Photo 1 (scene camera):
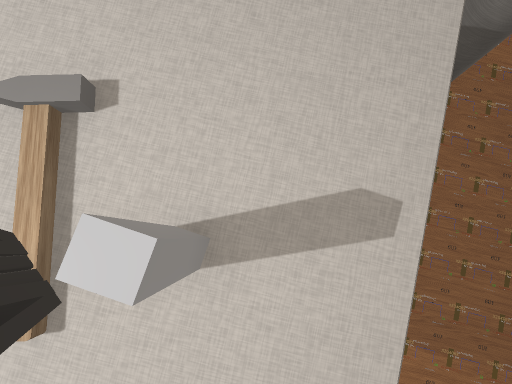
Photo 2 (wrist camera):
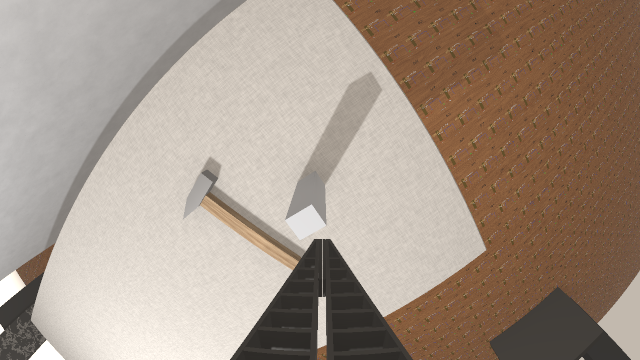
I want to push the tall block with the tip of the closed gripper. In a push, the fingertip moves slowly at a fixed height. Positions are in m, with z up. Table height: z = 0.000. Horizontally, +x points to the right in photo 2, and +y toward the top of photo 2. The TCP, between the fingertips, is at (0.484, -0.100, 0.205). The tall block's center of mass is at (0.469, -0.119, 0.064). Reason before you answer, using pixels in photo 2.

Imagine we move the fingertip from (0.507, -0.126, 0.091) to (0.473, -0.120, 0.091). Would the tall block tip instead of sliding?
Center of mass: (309, 199)
Path: (344, 214) to (311, 208)
The push is 0.091 m up, and the edge of the base is 0.019 m past the center of mass.
Tipping takes table friction over about 0.2, and most tables have more.
Answer: Yes
